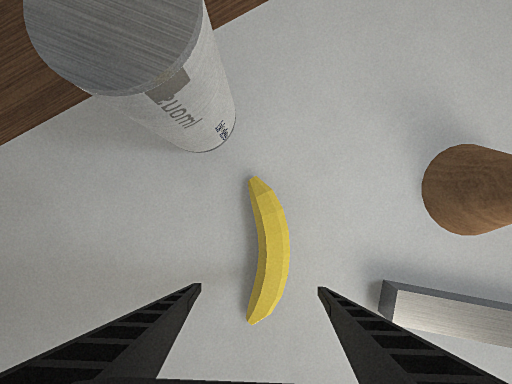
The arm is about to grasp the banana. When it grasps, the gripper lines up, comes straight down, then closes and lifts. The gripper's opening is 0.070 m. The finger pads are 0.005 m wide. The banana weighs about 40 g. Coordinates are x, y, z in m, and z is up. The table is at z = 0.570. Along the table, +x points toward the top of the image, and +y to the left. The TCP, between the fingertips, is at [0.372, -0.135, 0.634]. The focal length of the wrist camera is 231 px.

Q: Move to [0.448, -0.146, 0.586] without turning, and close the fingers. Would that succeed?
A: No
